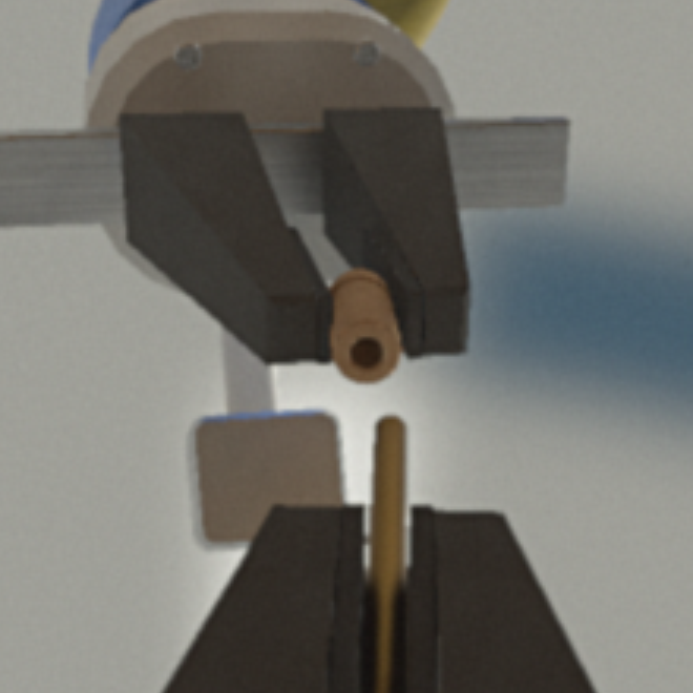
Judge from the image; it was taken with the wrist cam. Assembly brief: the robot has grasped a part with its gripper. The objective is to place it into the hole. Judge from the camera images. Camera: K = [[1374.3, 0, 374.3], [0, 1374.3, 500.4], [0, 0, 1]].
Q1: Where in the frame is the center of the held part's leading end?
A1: [390, 429]

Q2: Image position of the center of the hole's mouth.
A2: [367, 354]

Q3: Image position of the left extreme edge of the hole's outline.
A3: [350, 357]

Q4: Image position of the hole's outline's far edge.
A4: [369, 369]

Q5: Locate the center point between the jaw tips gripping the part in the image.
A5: [387, 543]

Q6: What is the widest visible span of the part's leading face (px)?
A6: 35 px

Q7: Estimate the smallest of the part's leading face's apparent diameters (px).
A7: 30 px

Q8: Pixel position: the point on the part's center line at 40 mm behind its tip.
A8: [384, 634]

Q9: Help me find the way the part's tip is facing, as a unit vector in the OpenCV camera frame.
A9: [0.02, -0.54, 0.84]

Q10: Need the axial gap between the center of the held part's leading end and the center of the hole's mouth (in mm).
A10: 20 mm

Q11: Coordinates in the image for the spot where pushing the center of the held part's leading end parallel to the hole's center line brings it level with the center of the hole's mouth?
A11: [379, 366]

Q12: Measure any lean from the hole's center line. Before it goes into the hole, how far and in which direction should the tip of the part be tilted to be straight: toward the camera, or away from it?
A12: 4° away from the camera

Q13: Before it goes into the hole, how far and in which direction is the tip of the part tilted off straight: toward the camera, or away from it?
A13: 4° toward the camera

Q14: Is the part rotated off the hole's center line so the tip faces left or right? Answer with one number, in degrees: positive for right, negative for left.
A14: +6

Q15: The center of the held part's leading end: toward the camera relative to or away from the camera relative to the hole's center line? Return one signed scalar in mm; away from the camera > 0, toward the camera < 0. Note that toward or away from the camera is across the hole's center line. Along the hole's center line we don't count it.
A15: +2

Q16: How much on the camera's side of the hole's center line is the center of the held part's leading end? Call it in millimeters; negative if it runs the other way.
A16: -2
